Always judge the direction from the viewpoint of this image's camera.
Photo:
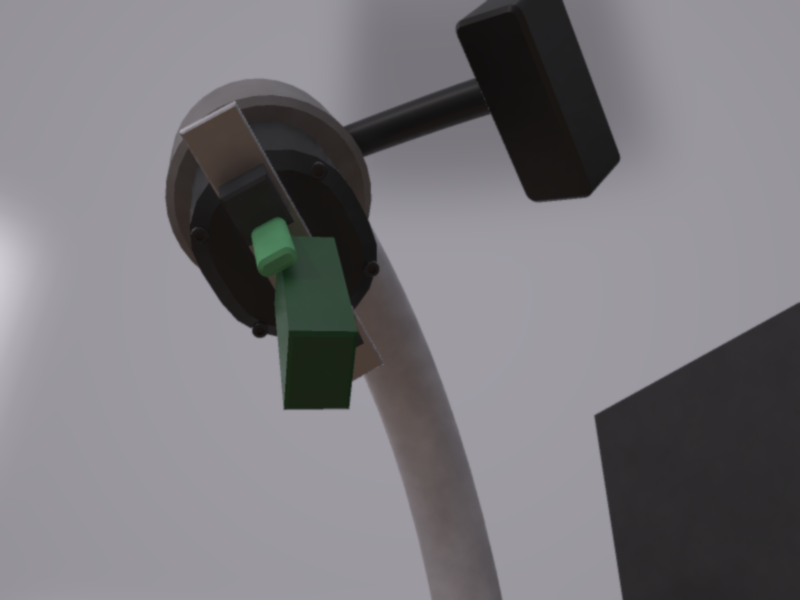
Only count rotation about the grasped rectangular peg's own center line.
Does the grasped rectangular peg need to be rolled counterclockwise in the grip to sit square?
yes
